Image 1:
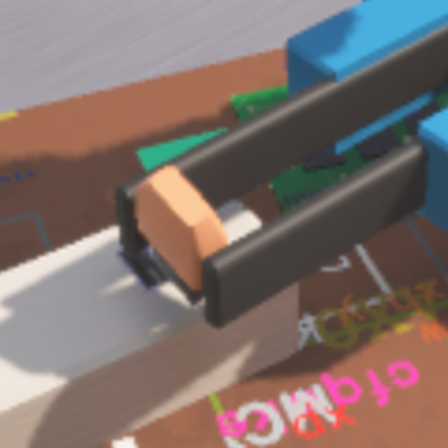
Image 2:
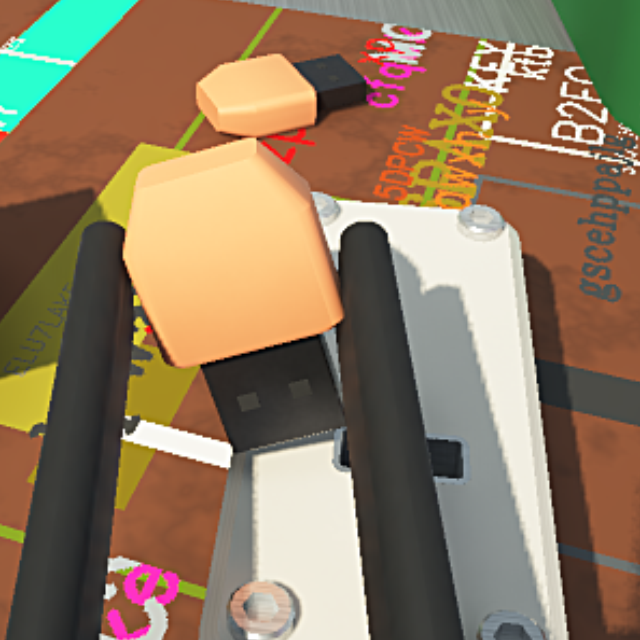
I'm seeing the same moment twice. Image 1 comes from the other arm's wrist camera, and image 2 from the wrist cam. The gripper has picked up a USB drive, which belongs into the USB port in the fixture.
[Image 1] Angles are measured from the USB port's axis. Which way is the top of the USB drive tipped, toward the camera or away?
toward

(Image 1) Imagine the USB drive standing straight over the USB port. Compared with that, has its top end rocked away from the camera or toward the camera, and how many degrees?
Toward the camera, 20 degrees.

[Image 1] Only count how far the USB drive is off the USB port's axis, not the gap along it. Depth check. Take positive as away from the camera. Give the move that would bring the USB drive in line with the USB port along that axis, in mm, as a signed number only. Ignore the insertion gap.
+9.2

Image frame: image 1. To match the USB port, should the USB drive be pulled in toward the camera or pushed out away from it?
Pushed out

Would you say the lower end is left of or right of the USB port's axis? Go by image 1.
Right

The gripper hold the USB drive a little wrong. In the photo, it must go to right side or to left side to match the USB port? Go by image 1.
Left side

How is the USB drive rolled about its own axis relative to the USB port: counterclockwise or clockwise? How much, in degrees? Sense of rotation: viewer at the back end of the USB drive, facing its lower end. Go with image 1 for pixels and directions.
8° counterclockwise
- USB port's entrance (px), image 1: [144, 266]
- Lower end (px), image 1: [182, 277]
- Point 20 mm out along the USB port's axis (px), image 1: [136, 186]
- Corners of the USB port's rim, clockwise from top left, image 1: [117, 252], [140, 243], [171, 280], [148, 290]
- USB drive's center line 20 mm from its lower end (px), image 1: [181, 226]
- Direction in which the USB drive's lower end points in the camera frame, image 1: [-0.01, 0.48, 0.88]
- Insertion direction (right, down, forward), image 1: [0.04, 0.75, 0.65]
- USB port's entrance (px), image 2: [401, 454]
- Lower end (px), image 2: [290, 428]
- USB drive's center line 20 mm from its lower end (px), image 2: [230, 259]
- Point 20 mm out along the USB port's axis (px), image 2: [416, 305]
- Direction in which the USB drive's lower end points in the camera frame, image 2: [0.30, 0.90, 0.32]
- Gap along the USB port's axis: 4.6 mm
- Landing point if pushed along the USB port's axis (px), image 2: [289, 460]
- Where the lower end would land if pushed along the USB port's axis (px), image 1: [183, 295]

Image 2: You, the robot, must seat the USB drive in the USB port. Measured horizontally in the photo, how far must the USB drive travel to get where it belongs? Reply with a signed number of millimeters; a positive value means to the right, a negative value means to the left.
+11.4 mm
